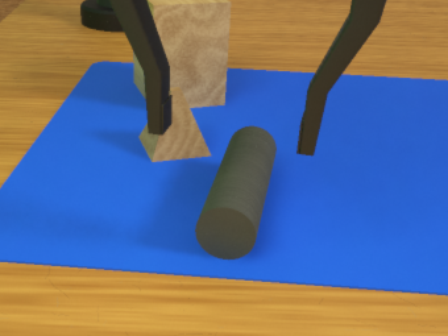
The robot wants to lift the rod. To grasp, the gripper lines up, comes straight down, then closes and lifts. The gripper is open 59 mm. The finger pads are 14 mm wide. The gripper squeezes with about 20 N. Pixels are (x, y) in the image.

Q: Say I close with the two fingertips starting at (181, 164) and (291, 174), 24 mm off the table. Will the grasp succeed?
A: No
